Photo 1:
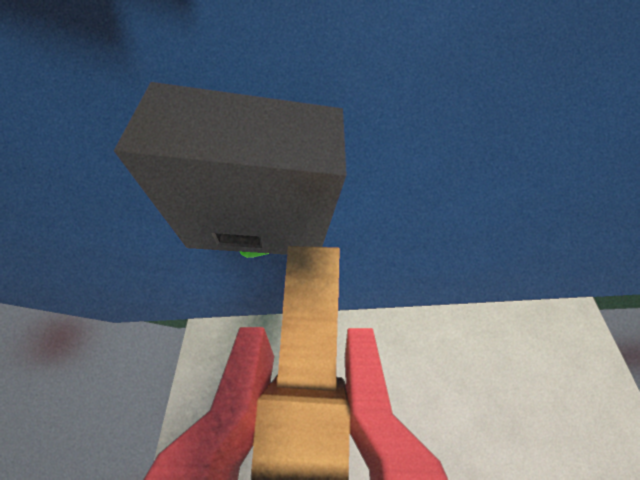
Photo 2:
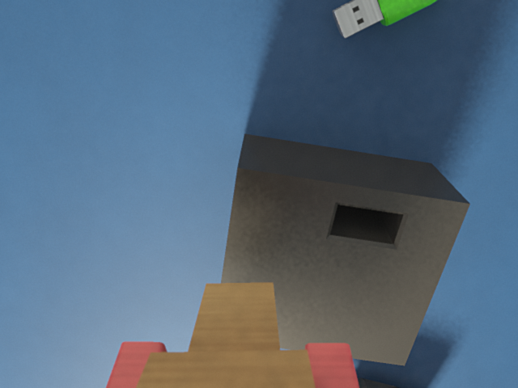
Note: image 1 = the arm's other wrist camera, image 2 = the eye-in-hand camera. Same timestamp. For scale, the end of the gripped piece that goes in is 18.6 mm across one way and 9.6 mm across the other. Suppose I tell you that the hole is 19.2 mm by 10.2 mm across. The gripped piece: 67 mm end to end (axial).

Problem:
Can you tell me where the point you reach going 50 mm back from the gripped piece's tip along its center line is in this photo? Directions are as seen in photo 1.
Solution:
(306, 397)
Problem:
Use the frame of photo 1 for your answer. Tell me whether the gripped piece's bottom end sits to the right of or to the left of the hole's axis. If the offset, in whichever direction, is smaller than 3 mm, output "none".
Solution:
right
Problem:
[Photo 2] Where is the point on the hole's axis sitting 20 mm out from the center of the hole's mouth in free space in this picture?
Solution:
(383, 266)
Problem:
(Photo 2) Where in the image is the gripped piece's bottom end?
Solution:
(240, 298)
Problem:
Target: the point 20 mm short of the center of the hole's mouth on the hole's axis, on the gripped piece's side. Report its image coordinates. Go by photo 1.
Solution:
(230, 282)
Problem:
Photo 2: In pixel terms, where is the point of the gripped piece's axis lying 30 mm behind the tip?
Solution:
(235, 360)
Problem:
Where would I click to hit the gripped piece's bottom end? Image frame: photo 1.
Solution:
(314, 249)
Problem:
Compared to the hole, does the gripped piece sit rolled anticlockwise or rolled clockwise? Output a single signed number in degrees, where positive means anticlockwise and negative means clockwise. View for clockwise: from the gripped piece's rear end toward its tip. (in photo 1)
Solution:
10
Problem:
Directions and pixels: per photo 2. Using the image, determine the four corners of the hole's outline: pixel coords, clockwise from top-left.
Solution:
(338, 205), (404, 216), (394, 246), (330, 236)
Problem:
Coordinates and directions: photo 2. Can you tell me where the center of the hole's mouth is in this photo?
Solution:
(366, 226)
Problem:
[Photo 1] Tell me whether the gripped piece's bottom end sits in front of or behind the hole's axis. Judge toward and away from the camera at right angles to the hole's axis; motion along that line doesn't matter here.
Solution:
in front
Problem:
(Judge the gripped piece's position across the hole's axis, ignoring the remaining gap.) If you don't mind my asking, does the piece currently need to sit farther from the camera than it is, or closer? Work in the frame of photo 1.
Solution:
farther
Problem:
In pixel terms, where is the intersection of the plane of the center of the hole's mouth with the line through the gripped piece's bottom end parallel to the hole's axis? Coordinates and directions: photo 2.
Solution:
(242, 272)
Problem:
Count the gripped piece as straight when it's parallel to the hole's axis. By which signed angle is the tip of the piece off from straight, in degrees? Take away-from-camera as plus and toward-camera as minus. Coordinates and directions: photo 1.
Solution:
-13°
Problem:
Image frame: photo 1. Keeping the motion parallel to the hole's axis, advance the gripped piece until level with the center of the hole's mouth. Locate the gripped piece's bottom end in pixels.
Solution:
(314, 221)
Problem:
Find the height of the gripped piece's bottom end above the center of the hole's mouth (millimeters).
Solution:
12.3 mm
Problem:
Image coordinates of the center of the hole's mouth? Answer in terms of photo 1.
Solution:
(238, 241)
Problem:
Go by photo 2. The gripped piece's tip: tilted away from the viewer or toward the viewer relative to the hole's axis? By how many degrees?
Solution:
away, 13°
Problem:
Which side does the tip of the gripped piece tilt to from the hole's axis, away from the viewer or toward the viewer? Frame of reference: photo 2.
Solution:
away
